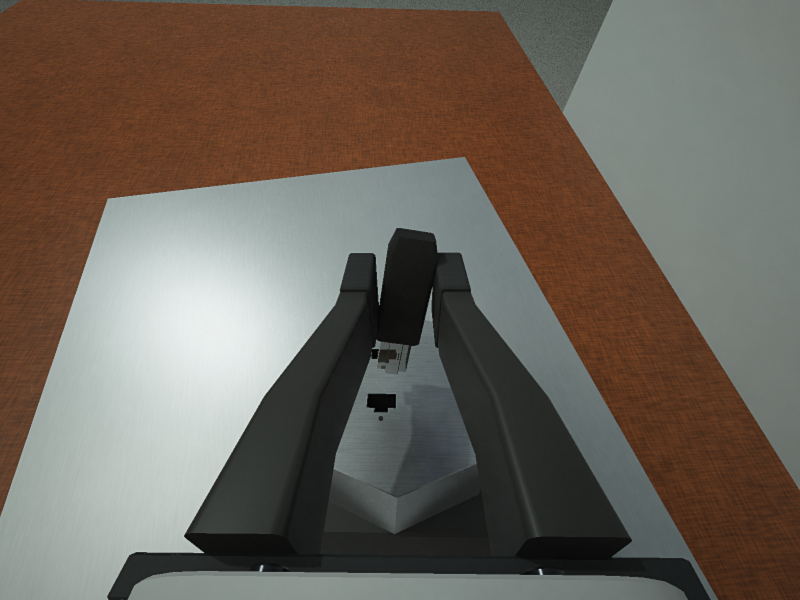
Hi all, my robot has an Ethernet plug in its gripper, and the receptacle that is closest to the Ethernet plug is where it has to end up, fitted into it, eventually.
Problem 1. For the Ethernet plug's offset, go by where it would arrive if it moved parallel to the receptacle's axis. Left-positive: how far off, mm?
-3.7 mm
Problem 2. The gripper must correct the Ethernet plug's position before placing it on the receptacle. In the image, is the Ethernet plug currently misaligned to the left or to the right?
To the right
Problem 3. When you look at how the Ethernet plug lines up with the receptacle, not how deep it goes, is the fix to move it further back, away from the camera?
No
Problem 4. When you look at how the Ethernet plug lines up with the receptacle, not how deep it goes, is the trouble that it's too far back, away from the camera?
Yes
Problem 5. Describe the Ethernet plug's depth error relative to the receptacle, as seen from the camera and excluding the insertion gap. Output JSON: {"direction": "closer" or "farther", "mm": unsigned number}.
{"direction": "farther", "mm": 3.8}
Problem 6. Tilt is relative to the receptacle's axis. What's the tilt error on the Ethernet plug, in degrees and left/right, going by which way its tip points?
6.8° left
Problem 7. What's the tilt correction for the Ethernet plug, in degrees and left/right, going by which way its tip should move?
6.8° right
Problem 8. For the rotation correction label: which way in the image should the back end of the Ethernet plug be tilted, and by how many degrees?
Left, 6.8°
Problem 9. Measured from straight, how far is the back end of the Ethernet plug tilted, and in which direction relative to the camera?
6.8°, away from the camera
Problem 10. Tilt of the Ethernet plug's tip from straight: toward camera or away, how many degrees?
Toward, 6.8°
